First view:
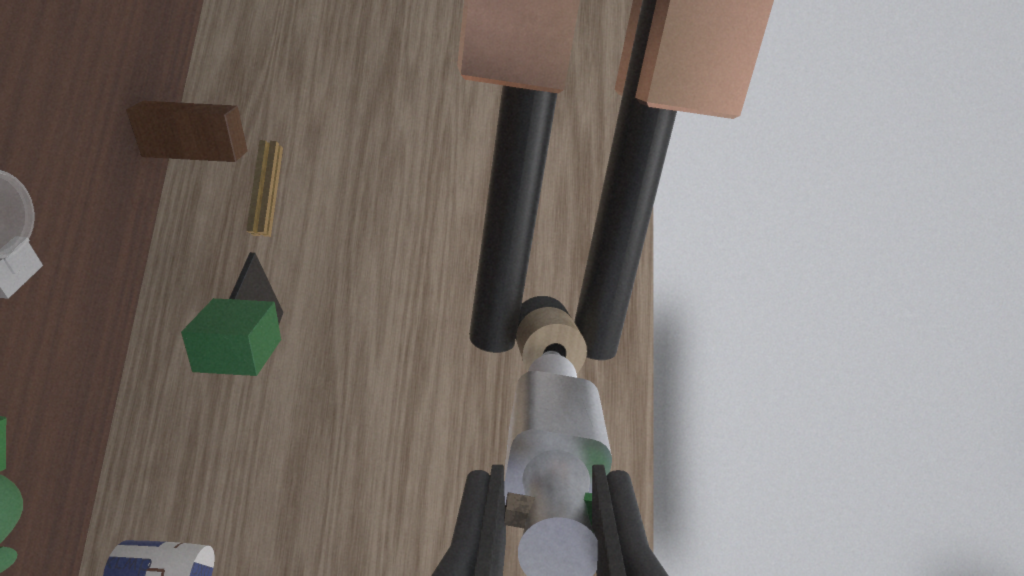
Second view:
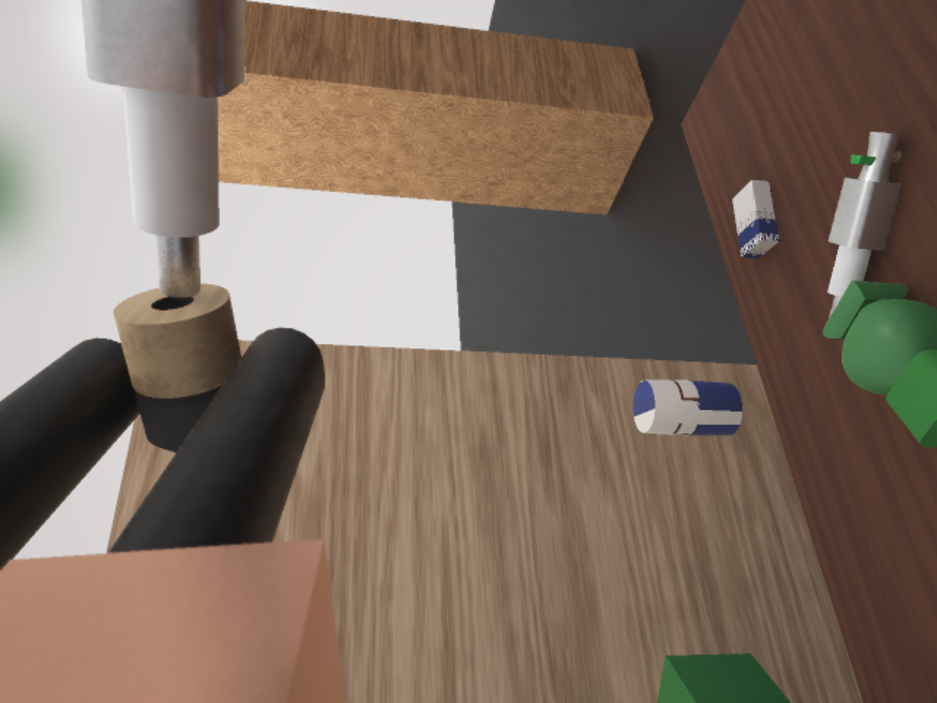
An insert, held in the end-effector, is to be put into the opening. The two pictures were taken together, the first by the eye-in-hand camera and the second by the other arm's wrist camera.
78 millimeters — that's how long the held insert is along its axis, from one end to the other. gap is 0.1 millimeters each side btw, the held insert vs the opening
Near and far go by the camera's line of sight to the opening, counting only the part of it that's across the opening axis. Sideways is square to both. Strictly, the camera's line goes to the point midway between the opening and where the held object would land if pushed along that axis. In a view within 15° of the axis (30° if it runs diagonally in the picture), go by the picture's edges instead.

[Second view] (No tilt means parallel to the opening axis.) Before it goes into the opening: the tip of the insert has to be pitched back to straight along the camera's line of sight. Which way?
Toward the lens
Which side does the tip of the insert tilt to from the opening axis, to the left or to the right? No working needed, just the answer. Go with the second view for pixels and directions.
Left
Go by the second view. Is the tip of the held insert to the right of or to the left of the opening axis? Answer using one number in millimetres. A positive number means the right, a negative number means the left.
1.5
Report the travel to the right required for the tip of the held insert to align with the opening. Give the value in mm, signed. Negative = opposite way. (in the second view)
-1.5
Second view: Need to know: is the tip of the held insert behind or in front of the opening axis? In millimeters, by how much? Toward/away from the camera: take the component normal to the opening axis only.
1.1 mm behind
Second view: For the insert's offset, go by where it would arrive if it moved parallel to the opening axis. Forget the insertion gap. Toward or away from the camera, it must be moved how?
Toward the camera
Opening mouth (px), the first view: [554, 354]
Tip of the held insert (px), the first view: [551, 361]
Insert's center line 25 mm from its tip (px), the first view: [552, 399]
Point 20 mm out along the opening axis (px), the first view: [571, 390]
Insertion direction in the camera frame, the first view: [-0.13, -0.32, 0.94]
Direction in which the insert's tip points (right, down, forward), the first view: [0.05, -0.22, 0.97]
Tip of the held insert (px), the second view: [180, 289]
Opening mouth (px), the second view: [172, 302]
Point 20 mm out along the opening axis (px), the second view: [143, 176]
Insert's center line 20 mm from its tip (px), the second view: [174, 167]
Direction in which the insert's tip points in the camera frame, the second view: [-0.15, 0.86, 0.49]
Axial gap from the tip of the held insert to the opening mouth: 1.6 mm
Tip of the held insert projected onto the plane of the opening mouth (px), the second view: [182, 298]
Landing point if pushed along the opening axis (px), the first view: [550, 359]
